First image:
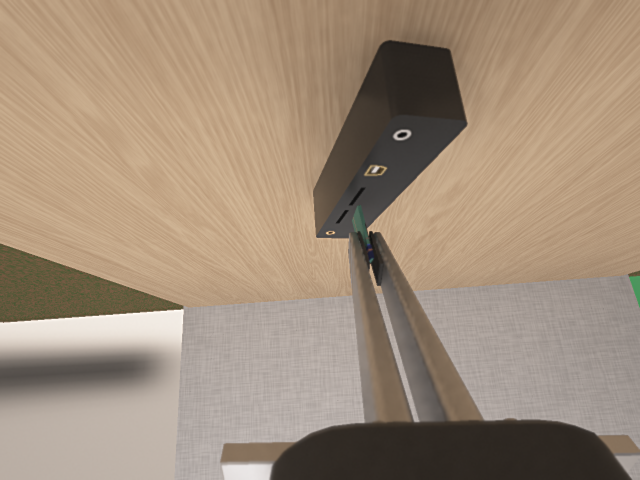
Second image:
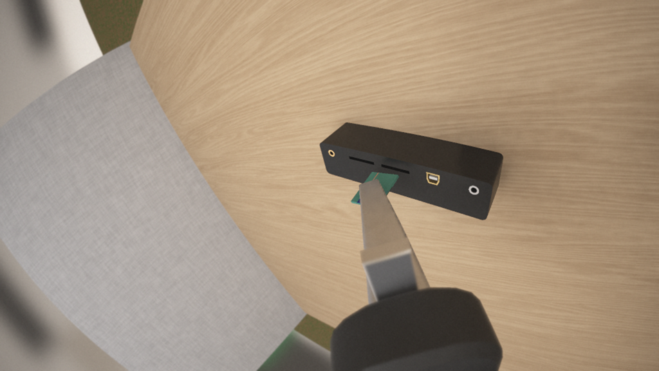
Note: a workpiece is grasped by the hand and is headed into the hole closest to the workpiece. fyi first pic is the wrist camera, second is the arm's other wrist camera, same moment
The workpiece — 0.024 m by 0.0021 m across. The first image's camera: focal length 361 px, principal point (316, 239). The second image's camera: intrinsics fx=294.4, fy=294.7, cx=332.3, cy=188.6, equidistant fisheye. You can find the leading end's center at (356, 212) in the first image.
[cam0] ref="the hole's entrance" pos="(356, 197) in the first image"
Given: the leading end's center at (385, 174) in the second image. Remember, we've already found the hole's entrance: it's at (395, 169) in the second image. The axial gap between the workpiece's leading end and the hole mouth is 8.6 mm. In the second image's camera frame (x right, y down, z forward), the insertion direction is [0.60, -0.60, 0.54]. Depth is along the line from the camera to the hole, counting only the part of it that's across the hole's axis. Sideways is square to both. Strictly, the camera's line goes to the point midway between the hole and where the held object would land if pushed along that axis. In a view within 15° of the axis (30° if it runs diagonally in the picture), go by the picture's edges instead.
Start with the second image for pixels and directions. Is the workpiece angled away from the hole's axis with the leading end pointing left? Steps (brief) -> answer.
Leading end at (385, 174)
10 mm back along its center line: (378, 183)
If it were straight, that would be at (378, 181)
The difference has a component of 1.2 px right
At about 1.35 px/mm, that's 1.2 / 1.35 = 0.9 mm
Its rear end leans asin(0.9 / 10) = 5° that way, so its leading end points left
Final answer: Yes

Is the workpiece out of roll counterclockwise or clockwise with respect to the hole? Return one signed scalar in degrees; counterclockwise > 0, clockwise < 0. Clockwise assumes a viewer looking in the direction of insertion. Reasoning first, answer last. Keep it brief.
Across its leading end, its midline runs from (372, 172) to (398, 175)
Matched to the hole, that would run from (371, 170) to (399, 177)
So it's rolled about 11° counterclockwise
Final answer: 11

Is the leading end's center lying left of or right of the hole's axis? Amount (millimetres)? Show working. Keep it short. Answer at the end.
Leading end at (385, 174), hole at (395, 169)
Gap along the axis ≈ 8.6 mm
Pushed straight in, it lands at (390, 167)
Its miss has a component of 4.1 px left
Scale that way ≈ 1.29 px/mm
Offset = 4.1 / 1.29 = 3.2 mm
Final answer: 3.2 mm left

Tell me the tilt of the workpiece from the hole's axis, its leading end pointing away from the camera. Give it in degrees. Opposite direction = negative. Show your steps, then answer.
Leading end at (385, 174)
10 mm back along its center line: (378, 183)
If it were straight, that would be at (378, 181)
The difference has a component of 0.9 px away from the camera
At about 0.86 px/mm, that's 0.9 / 0.86 = 1.0 mm
Its rear end leans asin(1.0 / 10) = 6° that way, so its leading end points towards the camera
Final answer: -6

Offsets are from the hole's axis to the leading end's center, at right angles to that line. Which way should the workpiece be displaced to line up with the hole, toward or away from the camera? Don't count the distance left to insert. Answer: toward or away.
toward

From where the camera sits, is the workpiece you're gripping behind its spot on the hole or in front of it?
Behind
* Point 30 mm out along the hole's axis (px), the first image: (361, 244)
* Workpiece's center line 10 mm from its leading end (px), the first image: (360, 228)
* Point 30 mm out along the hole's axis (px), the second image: (375, 192)
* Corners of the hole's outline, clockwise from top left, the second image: (381, 164), (409, 171), (409, 174), (381, 166)
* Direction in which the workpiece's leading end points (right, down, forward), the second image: [0.56, -0.70, 0.45]
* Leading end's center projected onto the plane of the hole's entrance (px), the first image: (354, 199)

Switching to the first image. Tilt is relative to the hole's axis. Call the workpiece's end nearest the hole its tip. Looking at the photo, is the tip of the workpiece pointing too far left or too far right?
It's pointing too far left.

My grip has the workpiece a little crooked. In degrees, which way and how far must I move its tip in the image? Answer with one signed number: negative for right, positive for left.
-8°

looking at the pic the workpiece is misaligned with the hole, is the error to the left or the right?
to the left

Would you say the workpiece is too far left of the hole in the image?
Yes

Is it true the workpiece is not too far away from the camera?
No

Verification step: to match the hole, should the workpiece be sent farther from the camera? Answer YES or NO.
NO
